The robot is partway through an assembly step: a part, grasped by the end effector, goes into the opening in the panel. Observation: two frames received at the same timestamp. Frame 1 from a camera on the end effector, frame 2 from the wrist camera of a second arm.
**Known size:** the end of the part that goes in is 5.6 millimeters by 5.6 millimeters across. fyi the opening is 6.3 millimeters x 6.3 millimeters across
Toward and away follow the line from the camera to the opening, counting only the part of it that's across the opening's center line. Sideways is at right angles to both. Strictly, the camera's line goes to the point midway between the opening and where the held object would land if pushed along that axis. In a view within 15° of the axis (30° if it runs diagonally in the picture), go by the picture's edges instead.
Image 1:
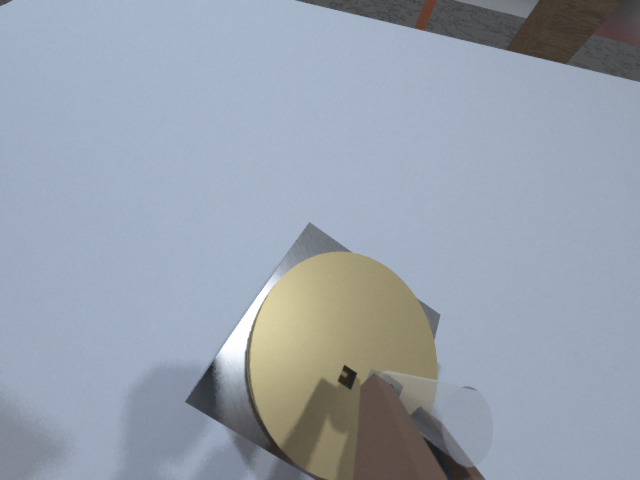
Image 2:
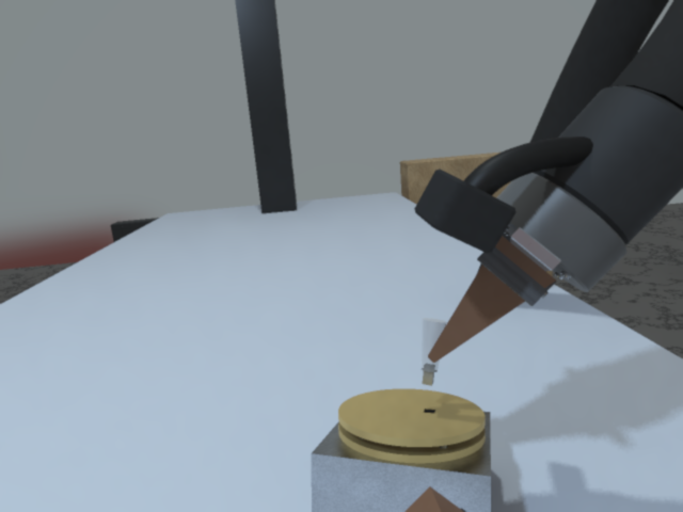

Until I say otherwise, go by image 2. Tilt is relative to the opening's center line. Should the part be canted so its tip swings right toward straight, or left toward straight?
Right
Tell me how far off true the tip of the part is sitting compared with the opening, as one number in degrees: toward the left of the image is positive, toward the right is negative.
6°
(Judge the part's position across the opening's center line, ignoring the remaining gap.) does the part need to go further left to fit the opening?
no
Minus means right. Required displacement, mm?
-0.8 mm
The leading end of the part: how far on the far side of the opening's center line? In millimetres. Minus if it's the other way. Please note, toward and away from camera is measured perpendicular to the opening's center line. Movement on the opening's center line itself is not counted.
1.9
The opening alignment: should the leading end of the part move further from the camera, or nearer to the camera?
Nearer
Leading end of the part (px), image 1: (373, 381)
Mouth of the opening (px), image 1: (347, 377)
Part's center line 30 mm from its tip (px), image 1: (443, 413)
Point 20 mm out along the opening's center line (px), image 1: (376, 383)
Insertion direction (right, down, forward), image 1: [-0.36, 0.37, 0.86]
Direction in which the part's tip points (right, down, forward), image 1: [-0.32, 0.28, 0.91]
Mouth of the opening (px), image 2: (429, 411)
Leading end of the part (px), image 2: (427, 383)
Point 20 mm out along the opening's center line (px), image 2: (429, 375)
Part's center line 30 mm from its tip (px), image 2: (433, 331)
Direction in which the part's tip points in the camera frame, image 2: [-0.10, 0.99, 0.01]
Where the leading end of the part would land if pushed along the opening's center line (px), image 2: (428, 409)
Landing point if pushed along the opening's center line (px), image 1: (352, 376)
